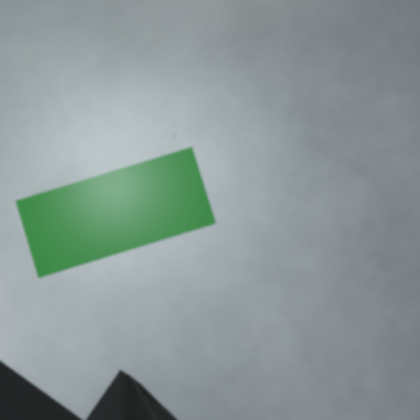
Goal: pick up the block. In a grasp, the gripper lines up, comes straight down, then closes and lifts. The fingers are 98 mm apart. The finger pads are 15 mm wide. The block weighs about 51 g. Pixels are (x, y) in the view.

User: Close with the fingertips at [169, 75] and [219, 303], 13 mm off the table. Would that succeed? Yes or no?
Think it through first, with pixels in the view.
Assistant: Way in: clear.
The fingers overlap it by 11 mm from their tips.
Width at the pads: 32 mm
Once gripped, the pads press on it head-on.
Weight: about 51 g
Center of mass: [115, 210], 34 mm horizontally from the middle of where it's gripped
The pads can hold that.
Answer: Yes
